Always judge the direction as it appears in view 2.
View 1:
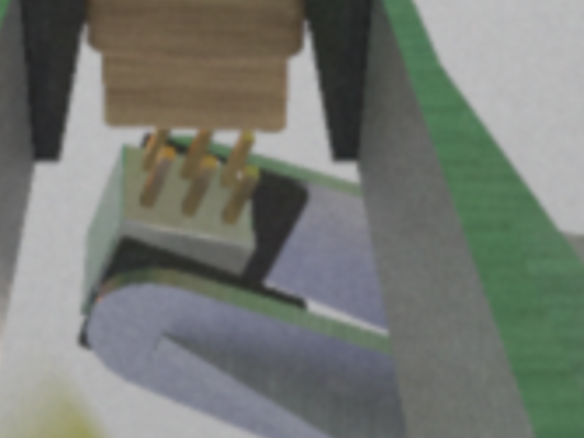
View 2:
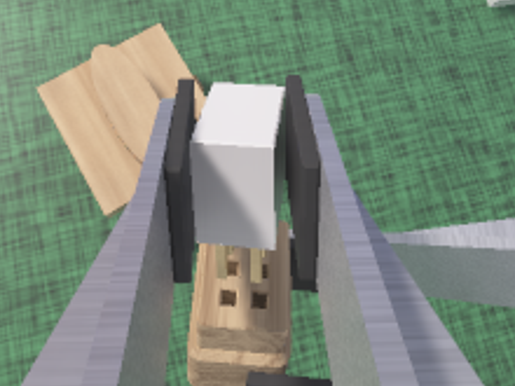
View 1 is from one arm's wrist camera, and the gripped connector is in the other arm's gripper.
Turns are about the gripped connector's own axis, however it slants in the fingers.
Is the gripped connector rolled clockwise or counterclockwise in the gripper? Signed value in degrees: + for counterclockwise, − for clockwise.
-9.8
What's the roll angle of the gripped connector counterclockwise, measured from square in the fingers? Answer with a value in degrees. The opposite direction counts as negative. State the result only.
-9.8
